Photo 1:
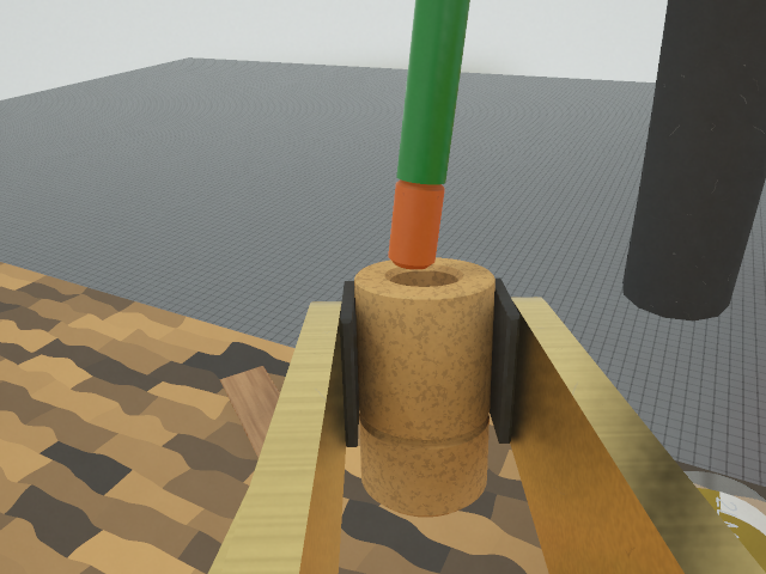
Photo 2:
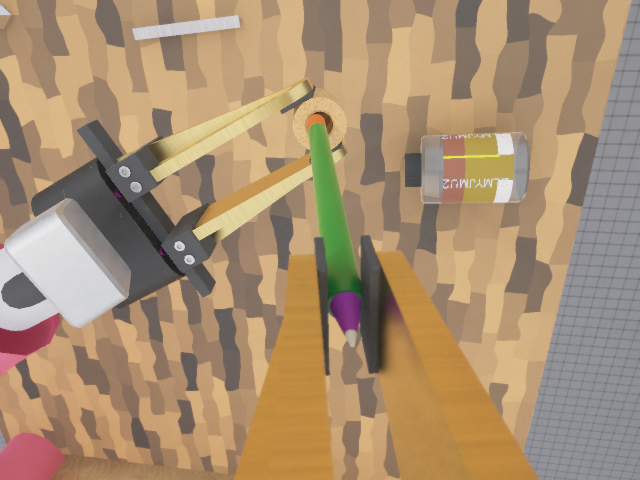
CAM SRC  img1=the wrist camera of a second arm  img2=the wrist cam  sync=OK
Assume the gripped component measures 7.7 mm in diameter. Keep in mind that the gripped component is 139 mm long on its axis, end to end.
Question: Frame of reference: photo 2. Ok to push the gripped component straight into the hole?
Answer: Not yet. Tilt the gripped component's tail end 7.1 degrees toward the top of the picture, pivoting on its leading end. Move the gripped component 1.8 mm to the right and 1.5 mm toward the bottom of the picture. Then slide it straight in.
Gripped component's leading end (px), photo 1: [410, 264]
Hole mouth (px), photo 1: [424, 274]
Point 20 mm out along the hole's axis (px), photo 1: [424, 151]
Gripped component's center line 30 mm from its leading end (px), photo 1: [434, 69]
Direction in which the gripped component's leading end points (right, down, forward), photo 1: [-0.10, 0.93, 0.35]
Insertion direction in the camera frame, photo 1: [0.02, 0.95, 0.31]
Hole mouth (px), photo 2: [320, 125]
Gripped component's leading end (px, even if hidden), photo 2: [316, 122]
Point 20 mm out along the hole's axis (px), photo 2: [322, 134]
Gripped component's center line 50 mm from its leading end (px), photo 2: [323, 165]
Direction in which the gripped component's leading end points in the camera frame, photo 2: [-0.05, -0.49, 0.87]
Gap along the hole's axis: 2.1 mm
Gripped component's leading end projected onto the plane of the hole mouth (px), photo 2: [315, 121]
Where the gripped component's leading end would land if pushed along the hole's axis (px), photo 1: [411, 276]
